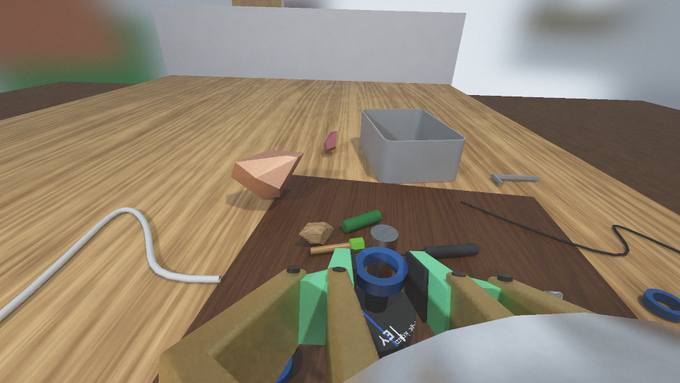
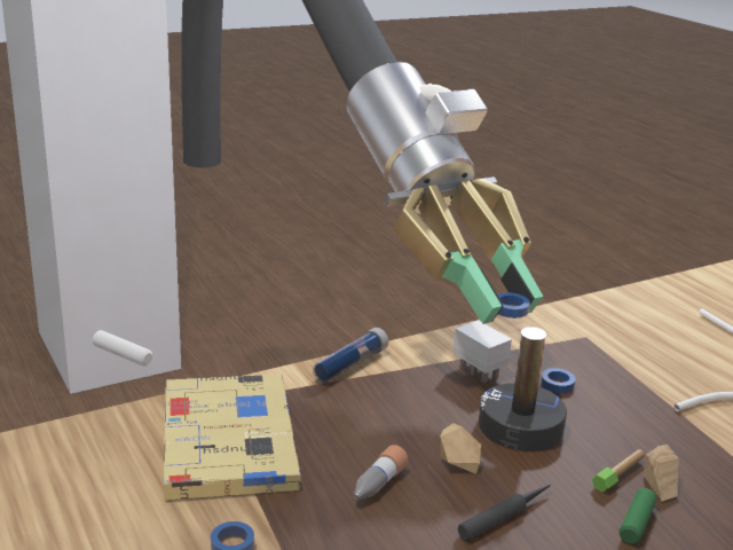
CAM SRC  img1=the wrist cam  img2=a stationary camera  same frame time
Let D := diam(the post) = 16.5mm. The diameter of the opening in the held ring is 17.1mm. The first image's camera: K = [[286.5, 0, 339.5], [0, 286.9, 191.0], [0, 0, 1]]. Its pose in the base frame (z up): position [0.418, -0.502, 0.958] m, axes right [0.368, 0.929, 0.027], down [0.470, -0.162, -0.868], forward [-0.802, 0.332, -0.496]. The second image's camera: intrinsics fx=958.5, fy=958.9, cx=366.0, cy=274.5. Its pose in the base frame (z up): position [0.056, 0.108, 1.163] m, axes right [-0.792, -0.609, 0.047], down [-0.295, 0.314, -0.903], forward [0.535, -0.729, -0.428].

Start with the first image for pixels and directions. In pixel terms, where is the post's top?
(384, 232)

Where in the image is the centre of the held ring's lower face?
(379, 275)

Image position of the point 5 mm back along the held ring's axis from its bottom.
(380, 268)

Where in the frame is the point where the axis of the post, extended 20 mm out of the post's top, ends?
(388, 204)

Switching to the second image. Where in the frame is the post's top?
(533, 333)

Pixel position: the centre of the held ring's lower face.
(510, 310)

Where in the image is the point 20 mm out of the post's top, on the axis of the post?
(537, 307)

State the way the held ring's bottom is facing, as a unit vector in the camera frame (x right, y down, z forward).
[-0.05, 0.90, 0.43]

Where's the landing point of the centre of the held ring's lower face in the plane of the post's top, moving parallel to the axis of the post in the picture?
(510, 310)

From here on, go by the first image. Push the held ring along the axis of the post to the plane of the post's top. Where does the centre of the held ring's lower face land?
(379, 276)

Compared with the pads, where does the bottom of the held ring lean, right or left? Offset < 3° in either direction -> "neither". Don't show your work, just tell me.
neither

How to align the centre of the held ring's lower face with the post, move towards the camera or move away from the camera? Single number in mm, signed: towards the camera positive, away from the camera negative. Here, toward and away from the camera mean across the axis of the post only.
-34.9

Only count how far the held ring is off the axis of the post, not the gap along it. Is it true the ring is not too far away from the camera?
Yes

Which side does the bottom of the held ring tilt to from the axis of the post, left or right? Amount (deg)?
0°

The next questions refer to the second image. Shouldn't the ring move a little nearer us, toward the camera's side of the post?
Yes

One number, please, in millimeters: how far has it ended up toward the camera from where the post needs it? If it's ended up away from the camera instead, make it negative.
-30.0 mm
